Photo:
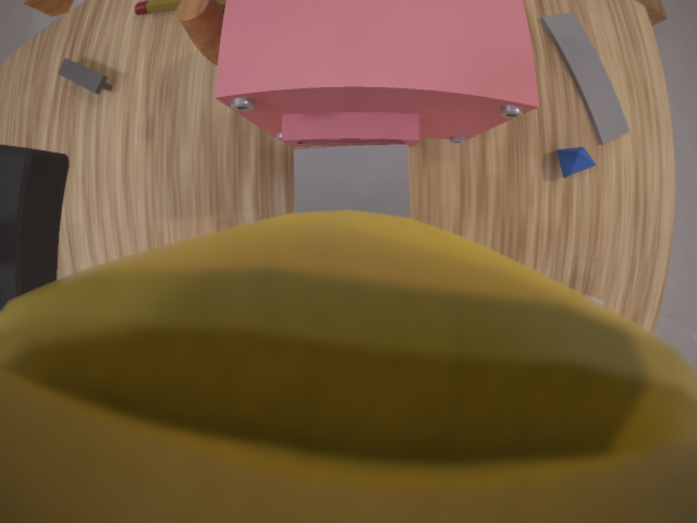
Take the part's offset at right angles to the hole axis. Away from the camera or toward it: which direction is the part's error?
Toward the camera.
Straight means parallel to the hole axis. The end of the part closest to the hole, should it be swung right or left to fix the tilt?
It should be swung right.
